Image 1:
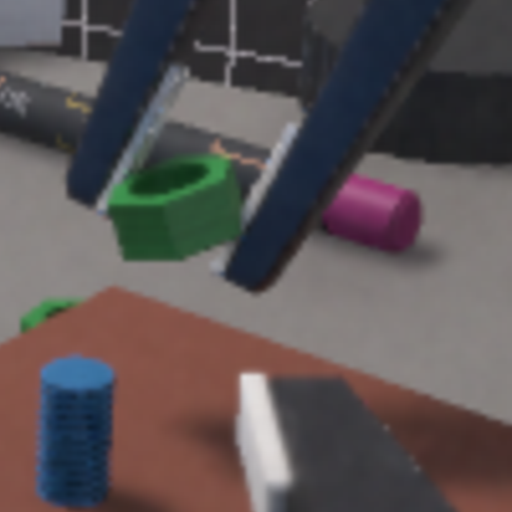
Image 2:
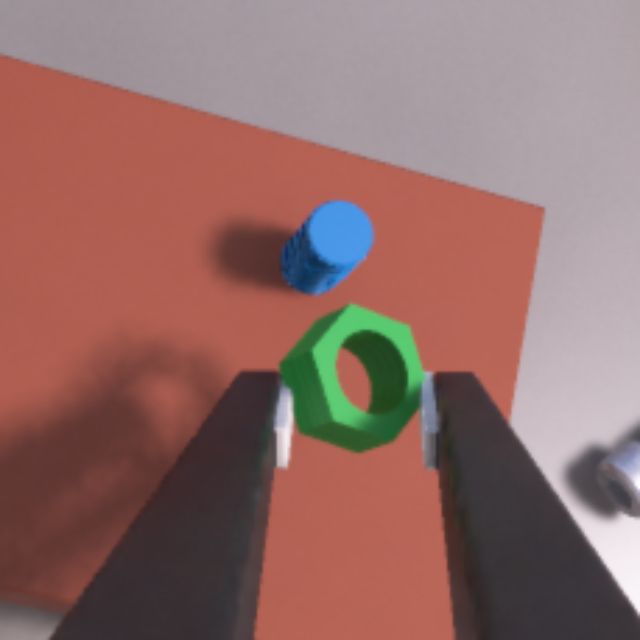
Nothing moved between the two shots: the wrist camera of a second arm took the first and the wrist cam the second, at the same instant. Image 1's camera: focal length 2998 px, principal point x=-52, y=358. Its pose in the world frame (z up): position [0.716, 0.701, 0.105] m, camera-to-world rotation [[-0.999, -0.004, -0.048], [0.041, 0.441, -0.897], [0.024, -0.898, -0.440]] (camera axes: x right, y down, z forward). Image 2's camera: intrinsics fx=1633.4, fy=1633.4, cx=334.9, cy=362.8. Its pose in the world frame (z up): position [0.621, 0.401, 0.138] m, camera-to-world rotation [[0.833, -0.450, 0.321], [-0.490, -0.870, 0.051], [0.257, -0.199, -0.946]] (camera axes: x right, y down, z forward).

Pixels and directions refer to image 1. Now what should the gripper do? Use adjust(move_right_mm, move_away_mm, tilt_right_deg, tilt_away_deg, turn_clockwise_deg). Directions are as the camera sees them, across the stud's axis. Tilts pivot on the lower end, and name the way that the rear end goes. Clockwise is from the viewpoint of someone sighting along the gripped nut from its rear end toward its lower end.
adjust(-10.4, -16.8, 18, -4, 0)
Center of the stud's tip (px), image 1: x=78, y=372
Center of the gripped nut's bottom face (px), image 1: x=185, y=238
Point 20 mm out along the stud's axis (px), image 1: x=86, y=194
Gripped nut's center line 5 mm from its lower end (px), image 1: x=173, y=195
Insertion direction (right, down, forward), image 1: [-0.02, 0.90, 0.44]
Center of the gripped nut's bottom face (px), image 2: x=335, y=386
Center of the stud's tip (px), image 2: x=341, y=232
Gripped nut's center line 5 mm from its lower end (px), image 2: x=362, y=376
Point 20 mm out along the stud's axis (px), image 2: x=392, y=178
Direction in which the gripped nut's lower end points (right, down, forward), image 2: [-0.55, 0.23, 0.81]
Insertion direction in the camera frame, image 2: [-0.26, 0.20, 0.95]
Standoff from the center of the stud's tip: 8.5 mm
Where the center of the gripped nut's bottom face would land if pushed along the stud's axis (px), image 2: x=316, y=401
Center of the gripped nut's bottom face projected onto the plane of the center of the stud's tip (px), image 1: x=180, y=309
